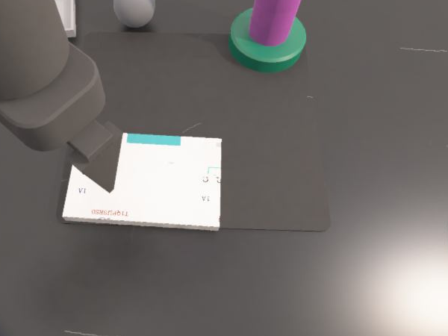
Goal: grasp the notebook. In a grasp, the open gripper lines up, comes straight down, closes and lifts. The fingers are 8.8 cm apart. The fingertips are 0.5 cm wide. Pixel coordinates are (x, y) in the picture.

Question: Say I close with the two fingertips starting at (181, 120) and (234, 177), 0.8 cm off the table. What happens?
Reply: It slips out as the fingers close.
